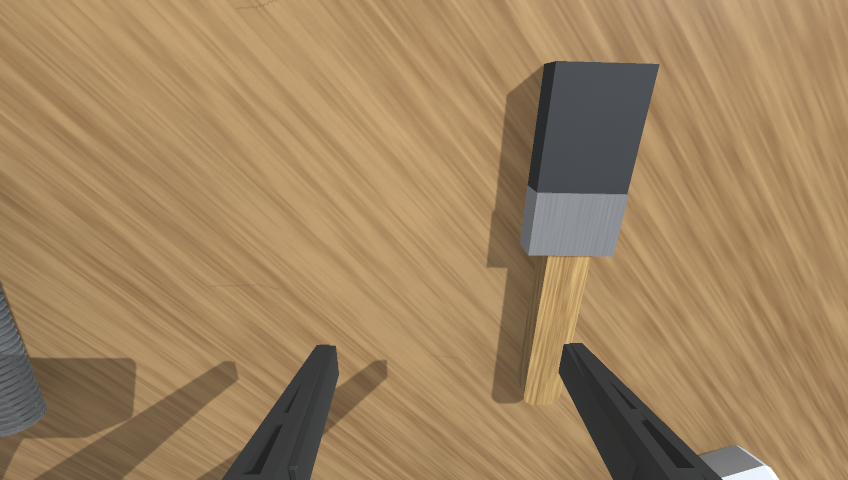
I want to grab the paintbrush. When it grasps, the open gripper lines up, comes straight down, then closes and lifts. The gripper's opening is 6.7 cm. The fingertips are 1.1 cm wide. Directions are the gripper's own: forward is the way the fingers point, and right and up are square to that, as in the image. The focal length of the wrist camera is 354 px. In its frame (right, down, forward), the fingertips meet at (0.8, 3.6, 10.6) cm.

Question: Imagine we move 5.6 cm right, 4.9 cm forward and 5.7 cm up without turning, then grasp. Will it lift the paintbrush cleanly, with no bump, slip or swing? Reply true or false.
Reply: true

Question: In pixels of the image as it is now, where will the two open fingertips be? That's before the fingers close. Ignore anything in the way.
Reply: (504, 142) and (682, 142)

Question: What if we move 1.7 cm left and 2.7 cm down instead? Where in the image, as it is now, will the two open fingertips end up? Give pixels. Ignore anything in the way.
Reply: (292, 426) and (496, 424)
